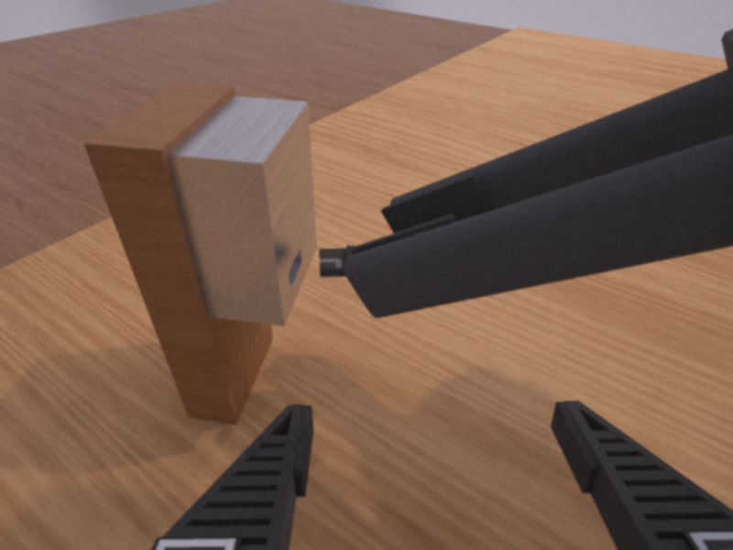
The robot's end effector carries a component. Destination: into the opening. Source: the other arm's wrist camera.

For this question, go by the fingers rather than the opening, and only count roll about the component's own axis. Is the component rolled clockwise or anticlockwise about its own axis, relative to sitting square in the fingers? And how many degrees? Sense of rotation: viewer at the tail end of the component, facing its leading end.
clockwise, 1°
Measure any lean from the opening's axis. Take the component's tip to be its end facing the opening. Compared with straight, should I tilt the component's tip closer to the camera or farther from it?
Farther from the camera.
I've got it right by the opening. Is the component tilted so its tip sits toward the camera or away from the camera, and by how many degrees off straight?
Tip toward the camera, 12°
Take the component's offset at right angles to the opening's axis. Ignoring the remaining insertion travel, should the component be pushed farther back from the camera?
No.
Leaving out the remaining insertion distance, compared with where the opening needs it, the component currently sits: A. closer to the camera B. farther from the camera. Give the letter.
B
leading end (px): [319, 262]
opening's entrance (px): [295, 267]
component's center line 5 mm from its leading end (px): [336, 262]
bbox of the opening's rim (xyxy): [289, 250, 301, 284]
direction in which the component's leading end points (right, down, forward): [-0.99, 0.03, -0.10]
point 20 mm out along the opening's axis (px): [365, 275]
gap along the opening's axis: 0.0057 m
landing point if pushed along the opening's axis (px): [300, 260]
